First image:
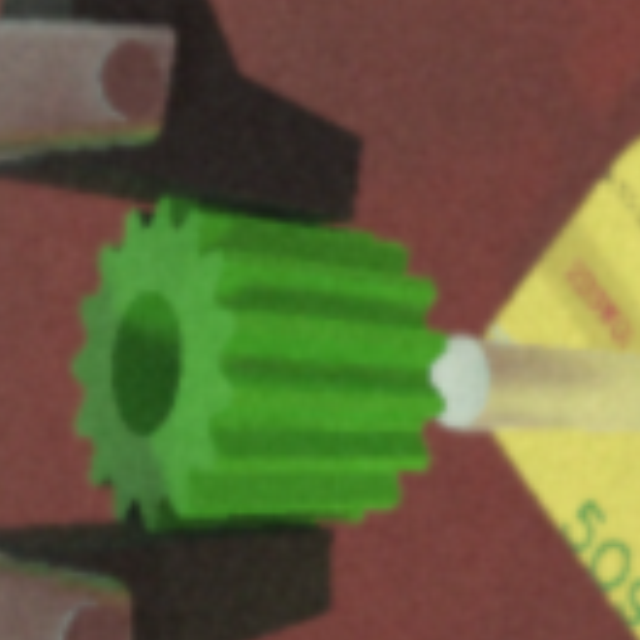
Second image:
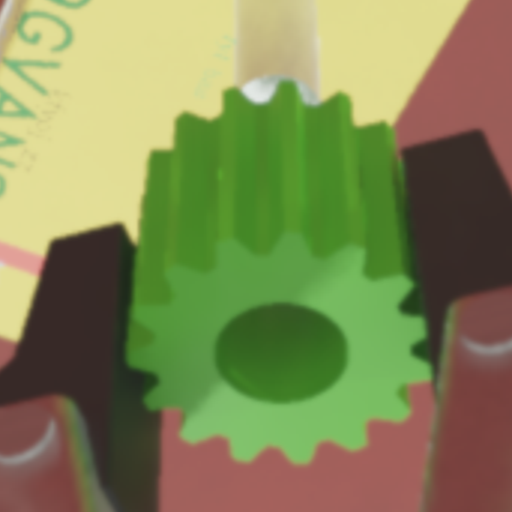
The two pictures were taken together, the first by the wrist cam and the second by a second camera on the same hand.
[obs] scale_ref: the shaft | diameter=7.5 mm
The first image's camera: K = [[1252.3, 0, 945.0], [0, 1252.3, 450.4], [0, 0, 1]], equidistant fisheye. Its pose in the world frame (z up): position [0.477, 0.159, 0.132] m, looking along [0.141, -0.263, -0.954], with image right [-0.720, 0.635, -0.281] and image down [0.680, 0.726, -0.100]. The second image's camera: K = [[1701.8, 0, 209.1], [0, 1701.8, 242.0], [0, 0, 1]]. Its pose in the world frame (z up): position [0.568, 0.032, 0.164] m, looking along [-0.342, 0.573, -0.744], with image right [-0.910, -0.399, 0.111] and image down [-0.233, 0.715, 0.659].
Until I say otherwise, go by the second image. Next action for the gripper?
It's lined up and straight, so slide it straight on.

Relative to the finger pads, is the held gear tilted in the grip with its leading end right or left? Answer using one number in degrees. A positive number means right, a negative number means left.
0
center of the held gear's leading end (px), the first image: (351, 376)
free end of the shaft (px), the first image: (457, 382)
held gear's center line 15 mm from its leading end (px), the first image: (190, 366)
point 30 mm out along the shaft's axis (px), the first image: (149, 365)
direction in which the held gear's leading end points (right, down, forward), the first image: [0.38, 0.00, 0.92]
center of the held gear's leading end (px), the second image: (277, 195)
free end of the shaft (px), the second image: (277, 112)
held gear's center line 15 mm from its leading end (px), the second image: (280, 319)
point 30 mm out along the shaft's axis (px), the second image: (279, 350)
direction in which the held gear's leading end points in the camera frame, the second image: [0.02, -0.62, 0.79]
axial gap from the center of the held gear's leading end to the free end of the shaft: 1.17 cm
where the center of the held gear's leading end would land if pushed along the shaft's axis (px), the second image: (277, 112)
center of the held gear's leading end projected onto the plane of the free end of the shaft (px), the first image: (457, 382)
